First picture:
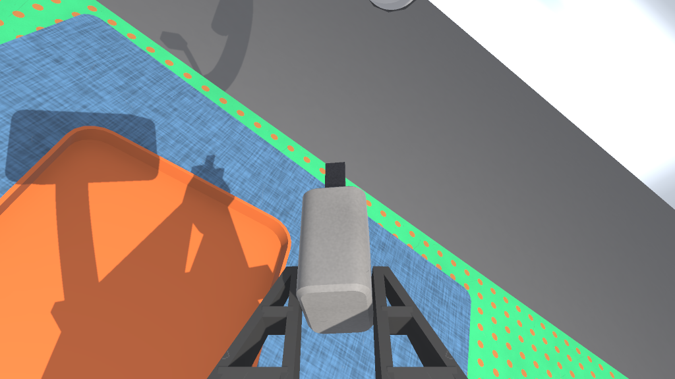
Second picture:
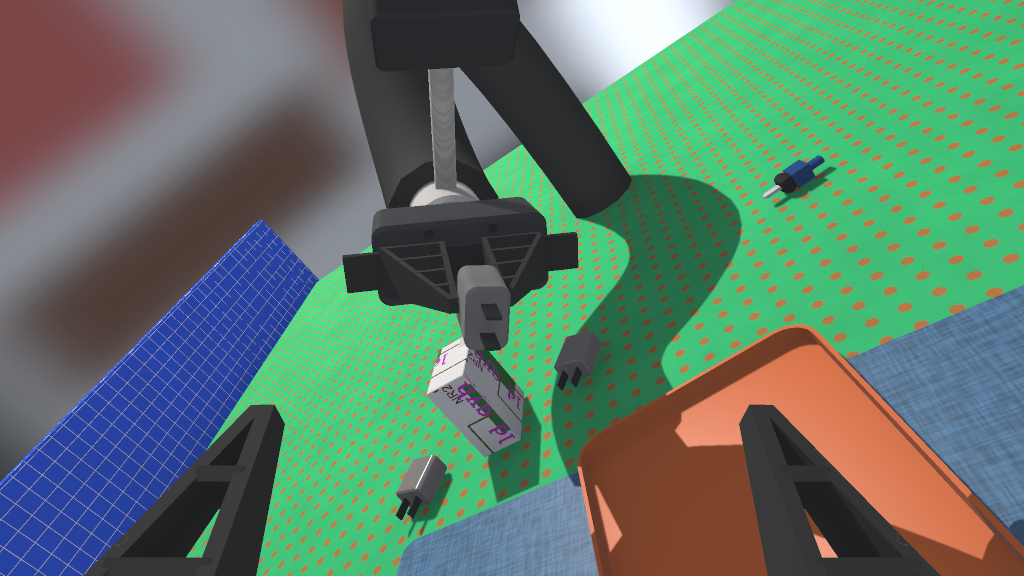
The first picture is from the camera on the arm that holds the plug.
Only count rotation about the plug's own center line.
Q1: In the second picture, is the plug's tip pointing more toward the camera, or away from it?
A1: Toward
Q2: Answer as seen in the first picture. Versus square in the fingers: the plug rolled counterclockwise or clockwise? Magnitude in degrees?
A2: 6° counterclockwise
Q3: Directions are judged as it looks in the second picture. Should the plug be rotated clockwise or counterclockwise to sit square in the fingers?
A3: Counterclockwise
